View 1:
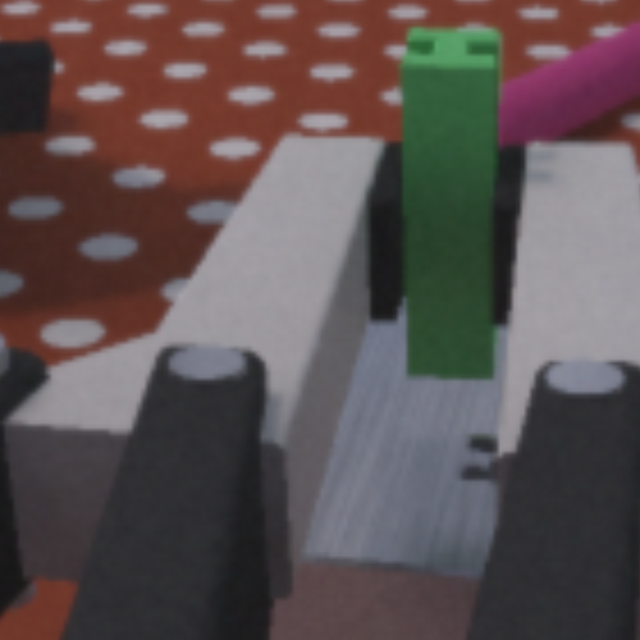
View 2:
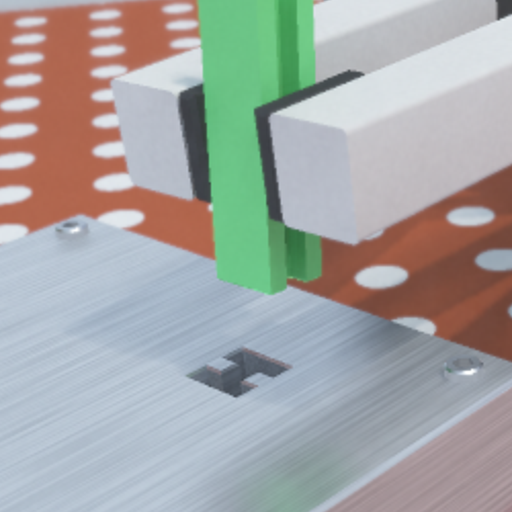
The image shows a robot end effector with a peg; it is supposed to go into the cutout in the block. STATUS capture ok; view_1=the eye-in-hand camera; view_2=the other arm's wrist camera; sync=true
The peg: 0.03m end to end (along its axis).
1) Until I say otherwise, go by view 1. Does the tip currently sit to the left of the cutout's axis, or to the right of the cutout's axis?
Left
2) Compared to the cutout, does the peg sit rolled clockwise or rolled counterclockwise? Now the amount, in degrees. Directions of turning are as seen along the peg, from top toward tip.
Counterclockwise, 3.5 deg
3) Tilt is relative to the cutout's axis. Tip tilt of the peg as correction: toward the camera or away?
As correction, the tip should be tilted 6.5° toward the camera.
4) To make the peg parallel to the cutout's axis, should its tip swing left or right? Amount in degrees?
Left, 0.5 deg
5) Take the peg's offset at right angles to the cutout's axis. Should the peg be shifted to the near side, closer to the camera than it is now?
No
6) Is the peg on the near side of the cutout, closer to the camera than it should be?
Yes
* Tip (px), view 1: (453, 356)
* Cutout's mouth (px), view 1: (507, 458)
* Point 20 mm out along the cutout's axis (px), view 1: (510, 264)
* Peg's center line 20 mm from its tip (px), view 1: (451, 158)
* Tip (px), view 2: (269, 278)
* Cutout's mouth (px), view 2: (239, 371)
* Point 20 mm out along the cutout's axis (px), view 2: (211, 198)
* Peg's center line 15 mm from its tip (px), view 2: (262, 134)
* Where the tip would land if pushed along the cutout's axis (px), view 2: (283, 375)
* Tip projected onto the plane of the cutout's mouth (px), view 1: (453, 466)
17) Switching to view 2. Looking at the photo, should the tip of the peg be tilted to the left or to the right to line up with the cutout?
To the right.
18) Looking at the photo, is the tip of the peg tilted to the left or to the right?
To the left.
